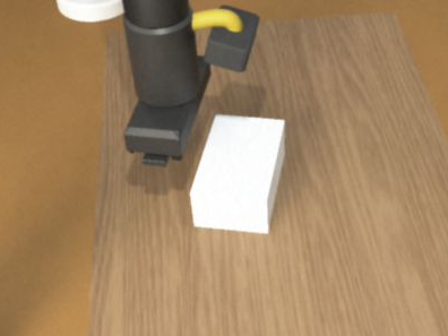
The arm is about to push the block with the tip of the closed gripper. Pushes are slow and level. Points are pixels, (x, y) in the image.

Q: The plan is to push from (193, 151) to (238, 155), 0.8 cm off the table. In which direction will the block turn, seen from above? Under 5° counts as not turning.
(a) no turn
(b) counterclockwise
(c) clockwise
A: c
